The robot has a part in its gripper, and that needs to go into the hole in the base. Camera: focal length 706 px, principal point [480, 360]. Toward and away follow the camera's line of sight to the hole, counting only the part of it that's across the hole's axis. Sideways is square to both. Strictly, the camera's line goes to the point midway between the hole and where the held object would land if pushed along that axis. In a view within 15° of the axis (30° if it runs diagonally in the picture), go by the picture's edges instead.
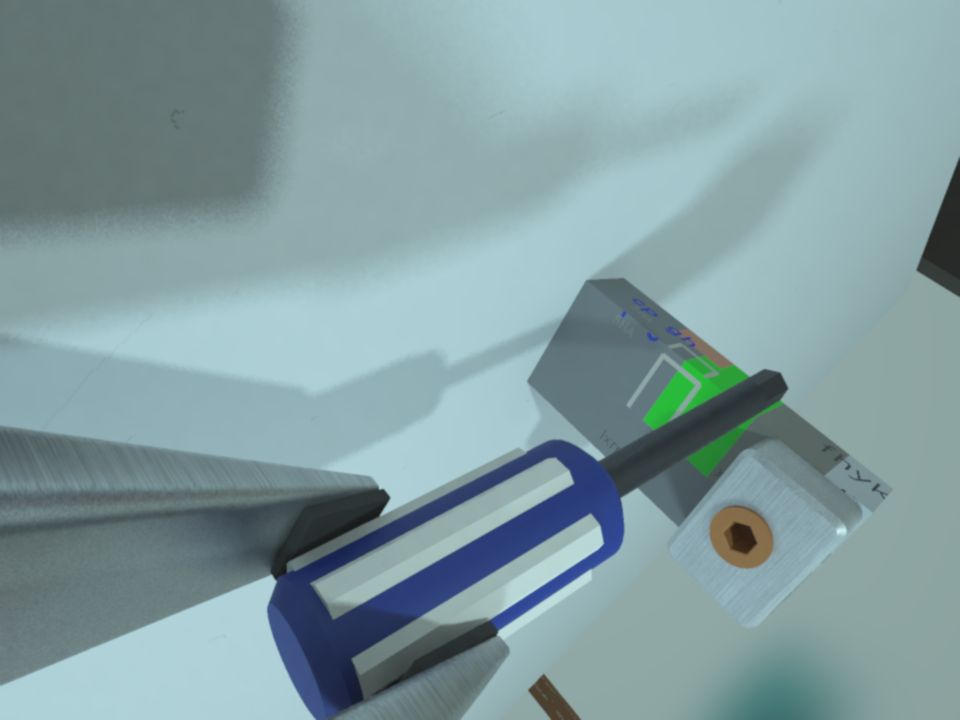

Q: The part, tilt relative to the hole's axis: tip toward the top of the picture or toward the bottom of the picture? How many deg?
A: up, 2°
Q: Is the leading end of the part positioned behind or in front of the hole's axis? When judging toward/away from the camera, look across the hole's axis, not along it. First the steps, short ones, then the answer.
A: Tip at [773, 383], hole at [739, 537]
Gap along the axis ≈ 4.3 mm
Pushed straight in, it lands at [779, 381]
Its miss has a component of 124.5 px toward the viewer
Scale that way ≈ 3.56 px/mm
Offset = 124.5 / 3.56 = 35.0 mm
So: in front
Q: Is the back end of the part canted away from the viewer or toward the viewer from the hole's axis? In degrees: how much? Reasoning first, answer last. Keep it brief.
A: If it were straight, the part would be seen about 20° from end-on
It's seen about 39° from end-on
Its back end leans 39 - 20 = 19° away from the viewer, so its tip points toward the viewer
So: away, 19°
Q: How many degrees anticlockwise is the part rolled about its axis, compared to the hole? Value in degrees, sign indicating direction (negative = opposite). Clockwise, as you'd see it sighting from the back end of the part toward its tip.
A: 0
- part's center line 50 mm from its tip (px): [640, 461]
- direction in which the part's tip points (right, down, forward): [0.79, -0.31, 0.53]
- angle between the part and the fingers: 25°
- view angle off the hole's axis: 29°
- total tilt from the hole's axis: 19°
